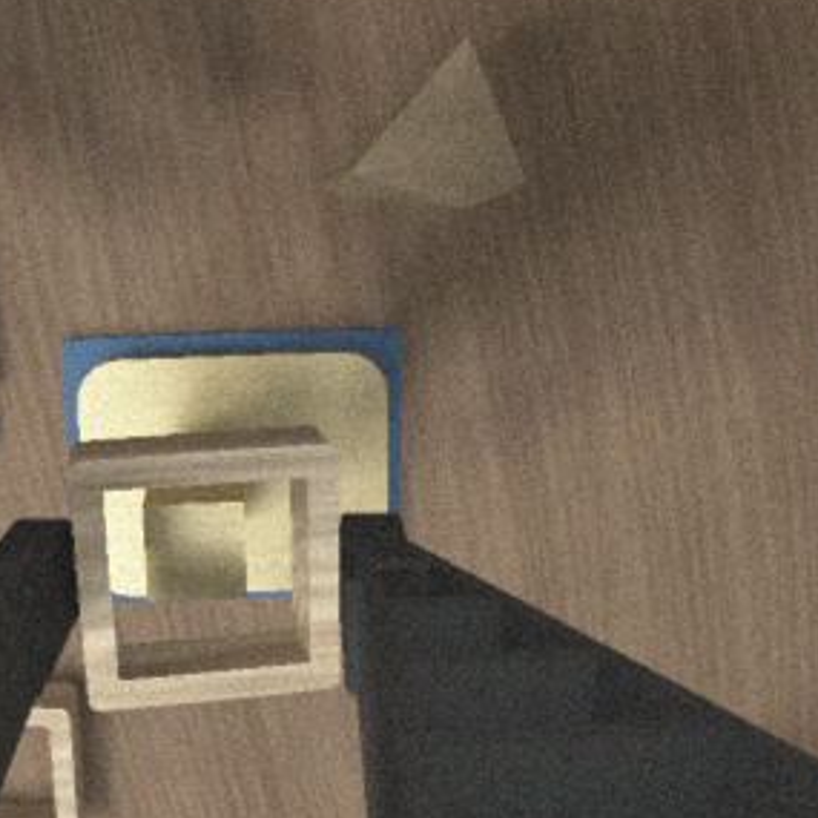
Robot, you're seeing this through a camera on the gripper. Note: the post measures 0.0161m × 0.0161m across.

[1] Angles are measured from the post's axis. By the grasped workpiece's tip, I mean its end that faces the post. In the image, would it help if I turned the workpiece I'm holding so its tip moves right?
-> Yes
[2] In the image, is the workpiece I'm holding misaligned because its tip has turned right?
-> No
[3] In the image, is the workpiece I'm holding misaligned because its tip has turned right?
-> No
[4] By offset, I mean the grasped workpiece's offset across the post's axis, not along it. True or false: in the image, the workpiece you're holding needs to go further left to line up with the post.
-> True
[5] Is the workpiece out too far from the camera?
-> No
